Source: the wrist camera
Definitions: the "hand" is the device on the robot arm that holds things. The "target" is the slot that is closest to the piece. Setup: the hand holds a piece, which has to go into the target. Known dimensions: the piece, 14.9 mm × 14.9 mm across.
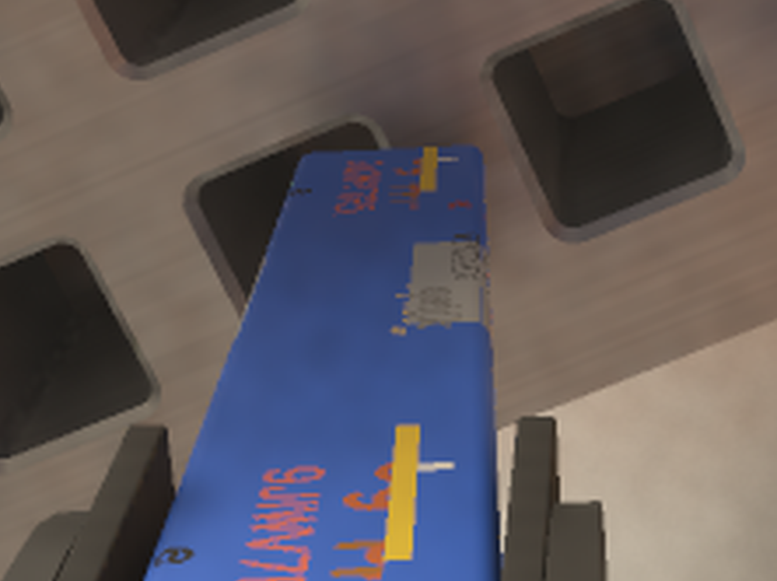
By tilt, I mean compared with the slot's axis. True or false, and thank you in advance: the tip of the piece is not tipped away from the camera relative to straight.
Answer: False
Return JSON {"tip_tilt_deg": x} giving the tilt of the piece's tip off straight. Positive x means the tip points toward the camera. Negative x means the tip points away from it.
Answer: {"tip_tilt_deg": -6}
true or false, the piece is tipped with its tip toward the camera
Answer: false
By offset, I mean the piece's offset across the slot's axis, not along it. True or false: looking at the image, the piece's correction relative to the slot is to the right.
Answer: False
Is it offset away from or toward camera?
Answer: Toward
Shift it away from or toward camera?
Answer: Away
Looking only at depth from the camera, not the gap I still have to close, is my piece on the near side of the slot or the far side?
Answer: It's on the near side.
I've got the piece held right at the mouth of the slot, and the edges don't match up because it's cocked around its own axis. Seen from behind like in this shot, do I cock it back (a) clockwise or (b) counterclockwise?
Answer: b
